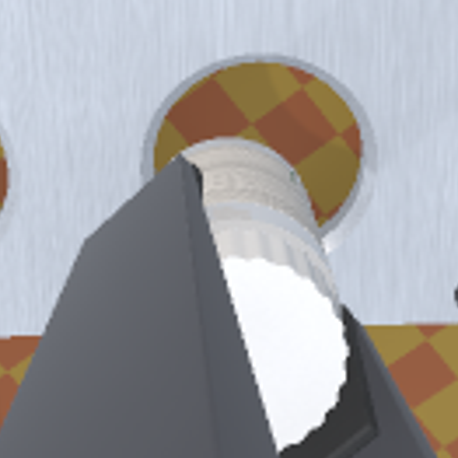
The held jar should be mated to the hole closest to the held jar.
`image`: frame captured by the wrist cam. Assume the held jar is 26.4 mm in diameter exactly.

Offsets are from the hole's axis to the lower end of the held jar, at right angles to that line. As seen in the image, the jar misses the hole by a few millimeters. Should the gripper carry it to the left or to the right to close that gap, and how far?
To the right, 6.0 mm

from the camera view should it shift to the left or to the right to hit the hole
to the right

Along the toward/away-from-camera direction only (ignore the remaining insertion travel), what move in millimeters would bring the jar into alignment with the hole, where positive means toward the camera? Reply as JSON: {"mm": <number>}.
{"mm": 4.2}

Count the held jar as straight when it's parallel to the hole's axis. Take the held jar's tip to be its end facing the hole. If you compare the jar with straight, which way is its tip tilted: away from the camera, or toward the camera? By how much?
Away from the camera, 9 degrees

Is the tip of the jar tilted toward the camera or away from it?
away
